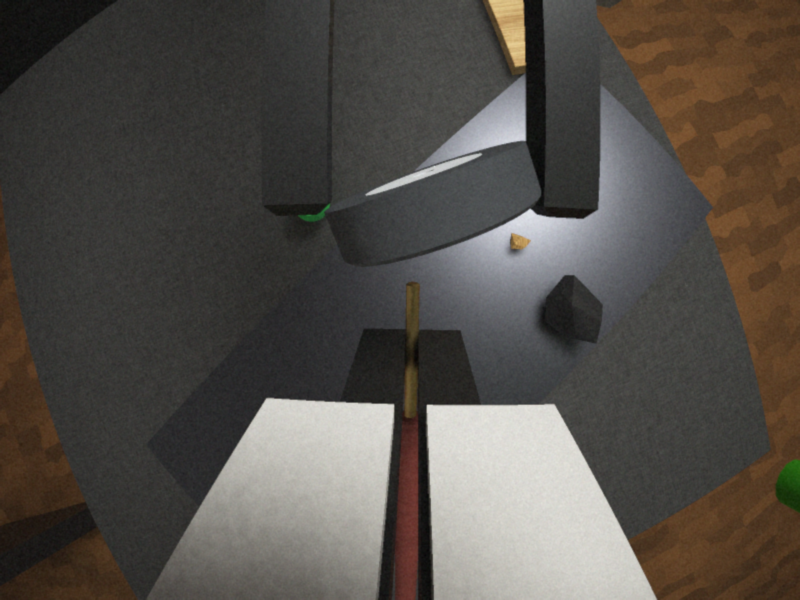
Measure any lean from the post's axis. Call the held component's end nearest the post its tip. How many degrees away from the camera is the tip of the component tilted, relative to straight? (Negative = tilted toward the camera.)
3°
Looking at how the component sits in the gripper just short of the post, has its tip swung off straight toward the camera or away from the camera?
Its tip has swung 3° away from the camera.
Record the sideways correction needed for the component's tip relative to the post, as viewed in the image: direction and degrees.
Left, 21°
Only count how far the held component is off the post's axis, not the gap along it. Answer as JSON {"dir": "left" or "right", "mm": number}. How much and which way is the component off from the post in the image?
{"dir": "right", "mm": 5.6}
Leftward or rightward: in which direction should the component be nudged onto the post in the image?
Leftward
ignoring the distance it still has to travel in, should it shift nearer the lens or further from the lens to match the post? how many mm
further from the lens, 25.0 mm
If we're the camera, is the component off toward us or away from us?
toward us
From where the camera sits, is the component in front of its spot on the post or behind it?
in front
